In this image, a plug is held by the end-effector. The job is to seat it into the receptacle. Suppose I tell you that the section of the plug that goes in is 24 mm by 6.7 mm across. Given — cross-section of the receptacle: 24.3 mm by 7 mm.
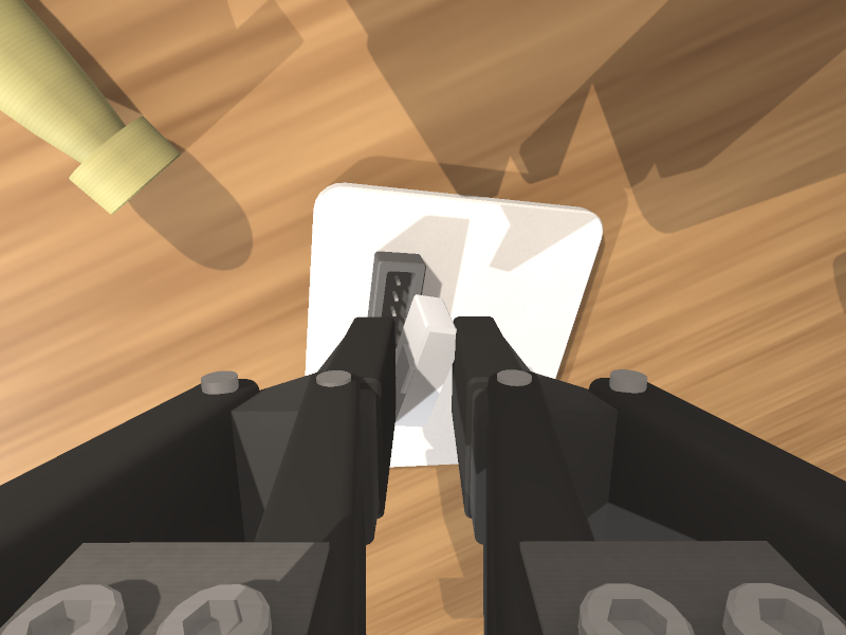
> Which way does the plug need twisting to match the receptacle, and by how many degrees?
Counterclockwise, 7°
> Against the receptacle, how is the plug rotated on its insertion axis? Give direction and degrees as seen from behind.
Clockwise 7°
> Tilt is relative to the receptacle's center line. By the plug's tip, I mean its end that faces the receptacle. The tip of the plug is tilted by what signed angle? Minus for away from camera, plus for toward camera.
+7°
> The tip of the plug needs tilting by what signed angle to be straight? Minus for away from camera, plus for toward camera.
-7°
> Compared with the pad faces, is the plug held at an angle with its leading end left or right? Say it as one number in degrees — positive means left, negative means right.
12
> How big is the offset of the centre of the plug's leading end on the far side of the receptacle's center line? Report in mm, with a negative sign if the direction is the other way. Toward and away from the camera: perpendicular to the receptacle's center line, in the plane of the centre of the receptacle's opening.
0.9
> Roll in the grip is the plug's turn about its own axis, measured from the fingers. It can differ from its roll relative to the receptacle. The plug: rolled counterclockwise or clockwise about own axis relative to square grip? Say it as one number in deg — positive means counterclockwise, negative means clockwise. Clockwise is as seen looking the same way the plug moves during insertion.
-18
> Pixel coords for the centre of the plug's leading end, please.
x=413, y=339
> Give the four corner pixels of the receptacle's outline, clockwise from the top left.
x=387, y=270, x=416, y=272, x=403, y=360, x=375, y=360
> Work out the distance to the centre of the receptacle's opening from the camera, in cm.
11.9 cm
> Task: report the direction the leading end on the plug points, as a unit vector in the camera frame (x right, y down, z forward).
[-0.22, -0.58, 0.78]
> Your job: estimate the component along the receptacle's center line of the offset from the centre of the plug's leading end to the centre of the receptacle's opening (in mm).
10.3
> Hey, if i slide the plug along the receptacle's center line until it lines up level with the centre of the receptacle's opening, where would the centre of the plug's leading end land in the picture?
x=404, y=318
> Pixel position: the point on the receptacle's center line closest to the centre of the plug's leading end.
x=403, y=339
